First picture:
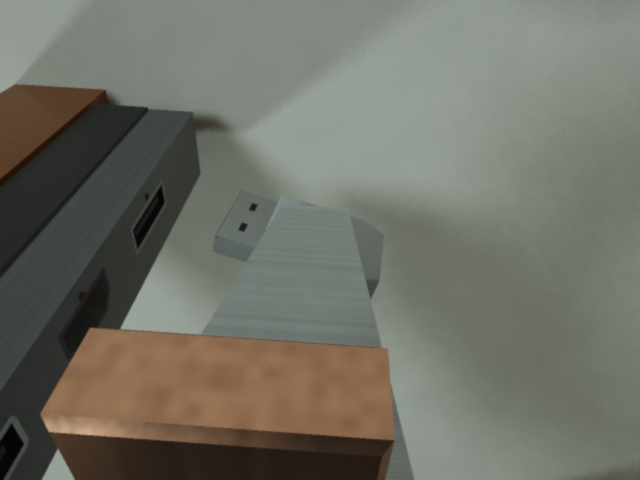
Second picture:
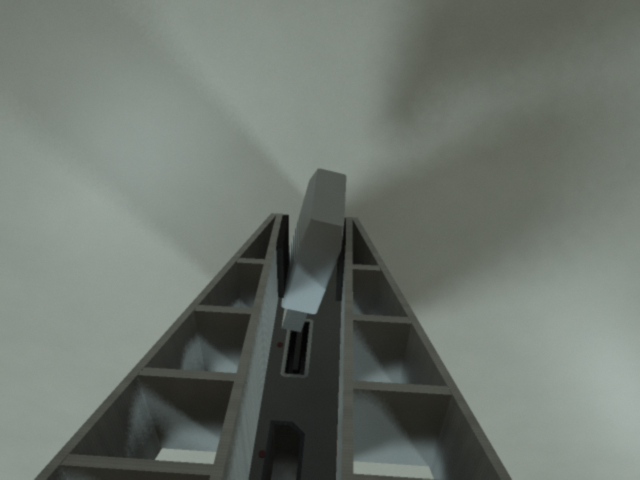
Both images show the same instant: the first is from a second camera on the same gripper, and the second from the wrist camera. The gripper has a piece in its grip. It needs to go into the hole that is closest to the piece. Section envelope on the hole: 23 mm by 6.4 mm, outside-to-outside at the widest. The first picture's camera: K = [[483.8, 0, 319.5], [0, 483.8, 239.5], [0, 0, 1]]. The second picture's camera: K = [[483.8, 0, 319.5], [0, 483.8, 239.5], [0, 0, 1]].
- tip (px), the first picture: x=227, y=219
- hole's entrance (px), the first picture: x=150, y=215
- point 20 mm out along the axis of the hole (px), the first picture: x=222, y=219
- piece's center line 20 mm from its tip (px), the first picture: x=297, y=241
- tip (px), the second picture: x=295, y=300
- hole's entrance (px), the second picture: x=297, y=346
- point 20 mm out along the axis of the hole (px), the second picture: x=297, y=303
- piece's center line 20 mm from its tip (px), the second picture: x=309, y=257
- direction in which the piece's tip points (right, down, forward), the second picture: [-0.24, 0.70, 0.68]
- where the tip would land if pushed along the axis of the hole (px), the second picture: x=295, y=347
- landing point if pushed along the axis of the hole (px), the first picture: x=148, y=214
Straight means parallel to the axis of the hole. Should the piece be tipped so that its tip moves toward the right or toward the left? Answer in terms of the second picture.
Its tip should move toward the right.
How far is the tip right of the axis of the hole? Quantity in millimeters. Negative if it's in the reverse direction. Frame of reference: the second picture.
-0.8
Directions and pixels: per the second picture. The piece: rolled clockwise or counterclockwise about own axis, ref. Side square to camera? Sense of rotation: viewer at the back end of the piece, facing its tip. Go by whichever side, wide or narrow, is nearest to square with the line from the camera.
counterclockwise
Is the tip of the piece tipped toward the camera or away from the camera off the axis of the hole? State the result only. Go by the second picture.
away
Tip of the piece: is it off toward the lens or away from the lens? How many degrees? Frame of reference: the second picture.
Away from the lens, 7.6°
